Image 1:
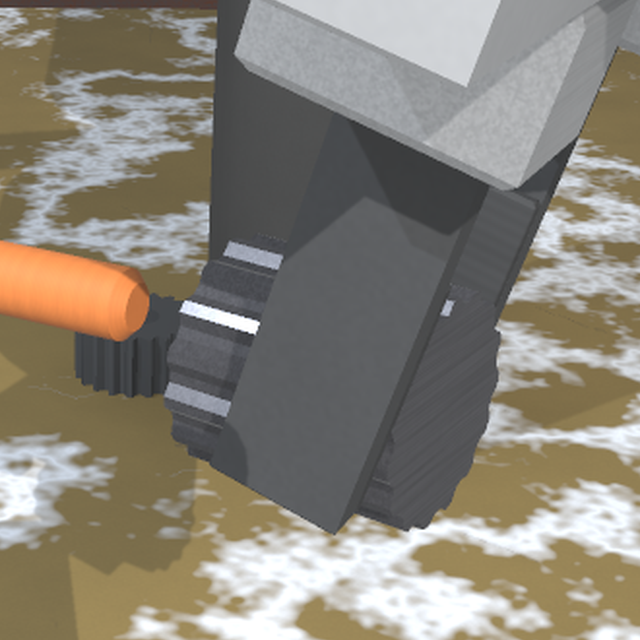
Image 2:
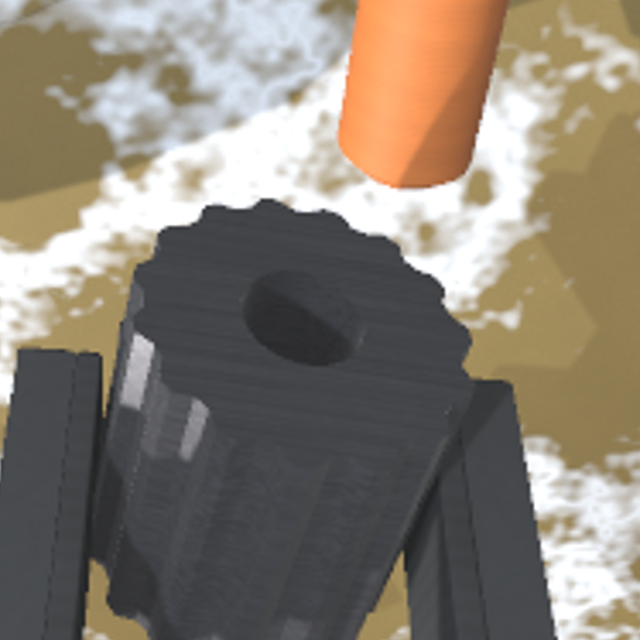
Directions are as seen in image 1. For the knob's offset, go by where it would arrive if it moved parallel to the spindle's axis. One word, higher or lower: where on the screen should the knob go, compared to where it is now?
higher
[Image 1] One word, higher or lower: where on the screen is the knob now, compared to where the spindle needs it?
lower
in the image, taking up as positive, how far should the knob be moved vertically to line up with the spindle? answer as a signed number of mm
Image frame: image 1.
+2 mm
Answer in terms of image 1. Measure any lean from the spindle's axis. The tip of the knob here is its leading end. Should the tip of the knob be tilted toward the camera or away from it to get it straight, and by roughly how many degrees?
Toward the camera, 5°
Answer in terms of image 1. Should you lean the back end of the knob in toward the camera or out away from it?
away
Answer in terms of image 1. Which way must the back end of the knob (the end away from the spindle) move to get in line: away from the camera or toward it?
Away from the camera
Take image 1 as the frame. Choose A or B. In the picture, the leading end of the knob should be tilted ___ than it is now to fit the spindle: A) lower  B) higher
A
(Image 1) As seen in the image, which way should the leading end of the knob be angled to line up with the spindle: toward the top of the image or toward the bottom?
bottom
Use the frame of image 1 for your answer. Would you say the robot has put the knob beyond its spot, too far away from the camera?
No
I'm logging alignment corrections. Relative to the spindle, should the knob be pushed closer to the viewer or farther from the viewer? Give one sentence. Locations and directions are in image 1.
It should be pushed farther from the viewer.
